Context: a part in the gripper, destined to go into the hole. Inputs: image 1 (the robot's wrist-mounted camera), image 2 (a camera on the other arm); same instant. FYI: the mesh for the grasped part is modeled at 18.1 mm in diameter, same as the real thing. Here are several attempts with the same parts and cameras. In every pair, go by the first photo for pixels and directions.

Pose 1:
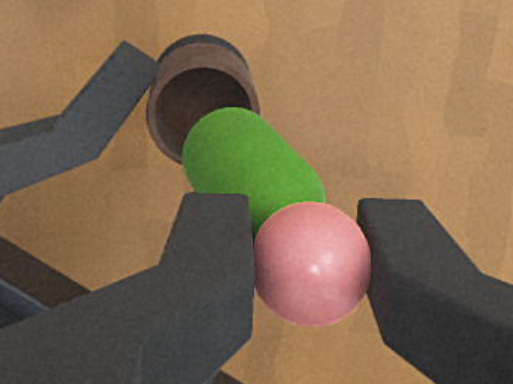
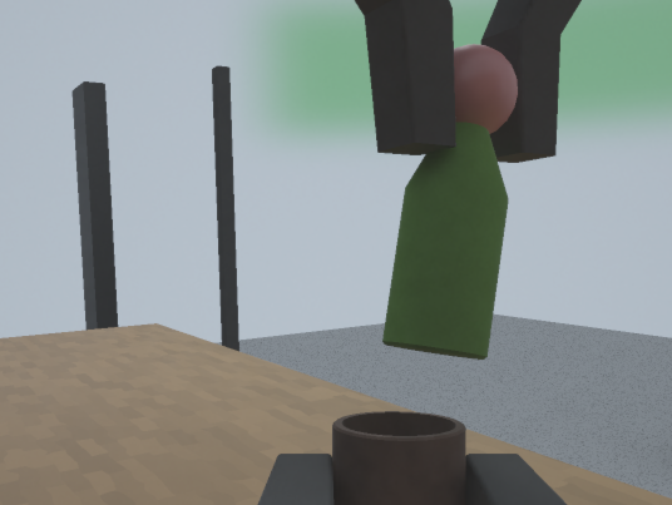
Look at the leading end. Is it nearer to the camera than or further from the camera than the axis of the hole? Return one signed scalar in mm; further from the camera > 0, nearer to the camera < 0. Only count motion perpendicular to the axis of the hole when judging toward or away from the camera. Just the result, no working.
4.3
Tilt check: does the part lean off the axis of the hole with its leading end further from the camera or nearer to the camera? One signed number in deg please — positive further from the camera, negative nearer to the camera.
-1

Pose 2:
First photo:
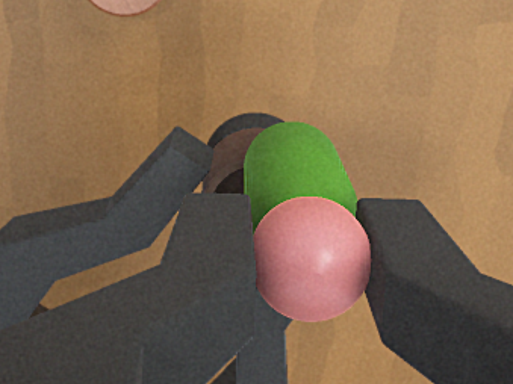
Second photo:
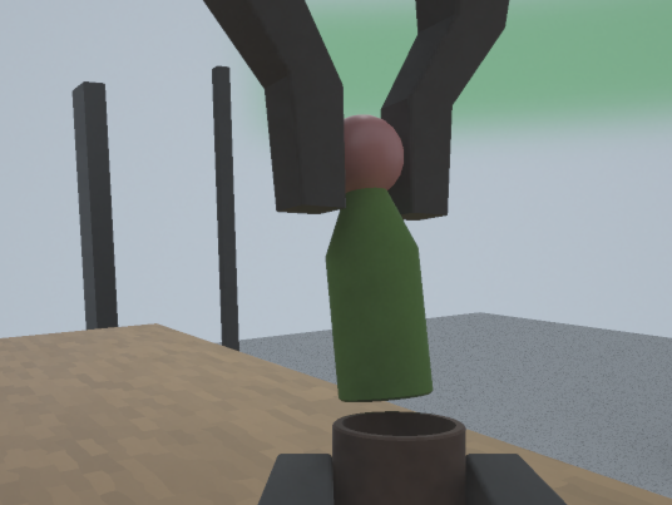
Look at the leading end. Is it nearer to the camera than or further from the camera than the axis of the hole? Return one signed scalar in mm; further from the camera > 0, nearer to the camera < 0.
-9.4
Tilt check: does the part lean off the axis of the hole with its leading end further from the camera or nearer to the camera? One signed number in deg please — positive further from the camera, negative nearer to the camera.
7

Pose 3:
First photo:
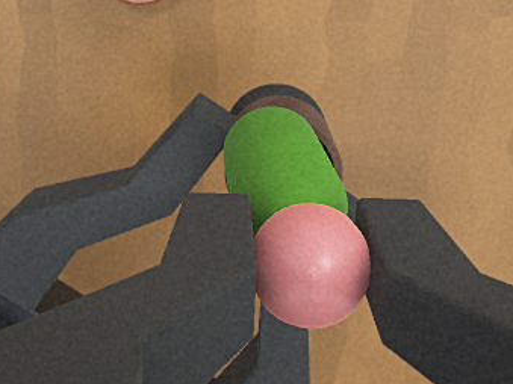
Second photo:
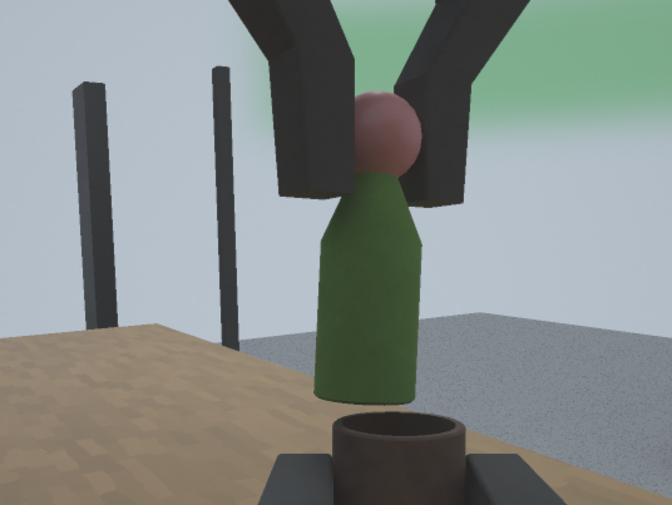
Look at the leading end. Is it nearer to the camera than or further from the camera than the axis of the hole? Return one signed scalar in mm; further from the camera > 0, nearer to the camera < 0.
-6.4
